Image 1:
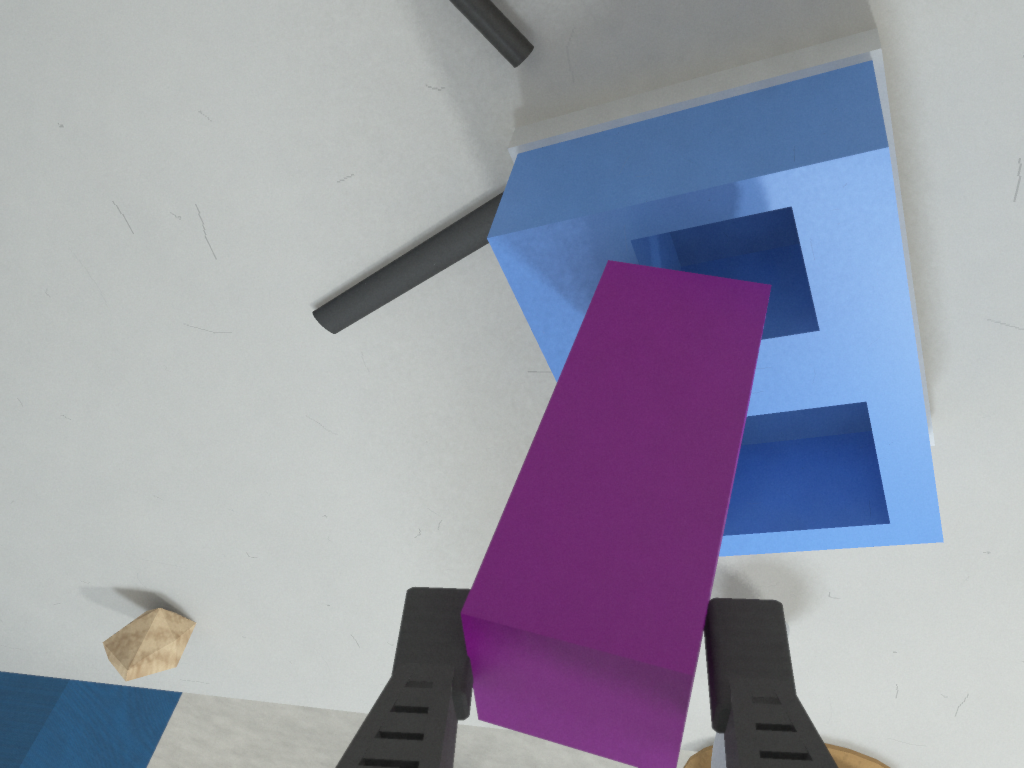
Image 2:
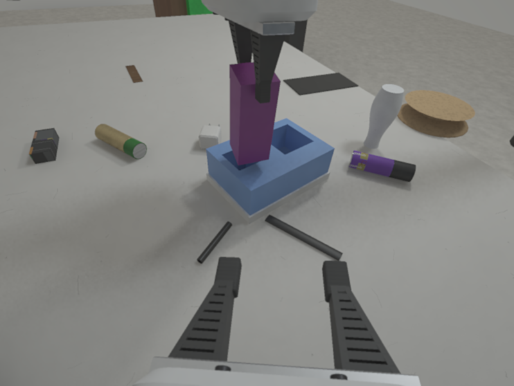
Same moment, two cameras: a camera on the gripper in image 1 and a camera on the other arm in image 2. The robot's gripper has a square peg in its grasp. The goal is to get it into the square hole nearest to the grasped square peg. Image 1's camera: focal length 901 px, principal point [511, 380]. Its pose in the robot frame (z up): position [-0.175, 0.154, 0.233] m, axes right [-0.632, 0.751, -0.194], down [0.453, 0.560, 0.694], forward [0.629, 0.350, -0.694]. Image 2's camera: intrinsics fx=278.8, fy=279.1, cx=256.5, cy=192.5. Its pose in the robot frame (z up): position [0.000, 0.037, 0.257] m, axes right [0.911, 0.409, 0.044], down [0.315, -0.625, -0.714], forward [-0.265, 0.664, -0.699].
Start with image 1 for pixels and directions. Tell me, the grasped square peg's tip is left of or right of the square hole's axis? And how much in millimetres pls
8.1 mm left
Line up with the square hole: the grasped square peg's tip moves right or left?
right
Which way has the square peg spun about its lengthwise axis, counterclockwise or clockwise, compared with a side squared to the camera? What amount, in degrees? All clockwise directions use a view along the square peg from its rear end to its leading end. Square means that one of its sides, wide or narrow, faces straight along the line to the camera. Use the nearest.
7.8° counterclockwise
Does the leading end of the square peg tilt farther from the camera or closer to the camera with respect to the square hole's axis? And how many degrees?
0.8° farther
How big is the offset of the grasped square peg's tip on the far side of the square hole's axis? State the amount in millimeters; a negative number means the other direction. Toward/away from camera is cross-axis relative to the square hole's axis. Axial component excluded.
+3.1
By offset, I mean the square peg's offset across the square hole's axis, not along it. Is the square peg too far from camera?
Yes
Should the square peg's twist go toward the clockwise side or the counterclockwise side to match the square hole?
counterclockwise
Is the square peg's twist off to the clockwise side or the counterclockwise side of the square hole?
clockwise
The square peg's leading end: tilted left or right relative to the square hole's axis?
right
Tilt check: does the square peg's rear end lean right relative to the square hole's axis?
no
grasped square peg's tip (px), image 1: [681, 333]
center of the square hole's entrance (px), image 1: [726, 286]
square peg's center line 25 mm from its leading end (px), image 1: [654, 424]
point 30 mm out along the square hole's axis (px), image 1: [721, 392]
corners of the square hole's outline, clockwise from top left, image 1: [630, 240], [791, 206], [819, 330], [671, 353]
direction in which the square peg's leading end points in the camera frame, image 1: [0.31, -0.67, 0.67]
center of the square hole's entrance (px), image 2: [242, 157]
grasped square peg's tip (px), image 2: [248, 151]
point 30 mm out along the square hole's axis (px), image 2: [243, 130]
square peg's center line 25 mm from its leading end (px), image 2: [250, 130]
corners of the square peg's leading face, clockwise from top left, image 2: [229, 143], [258, 139], [268, 159], [238, 165]
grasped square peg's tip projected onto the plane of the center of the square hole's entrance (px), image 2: [248, 161]
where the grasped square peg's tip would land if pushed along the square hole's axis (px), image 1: [685, 296]
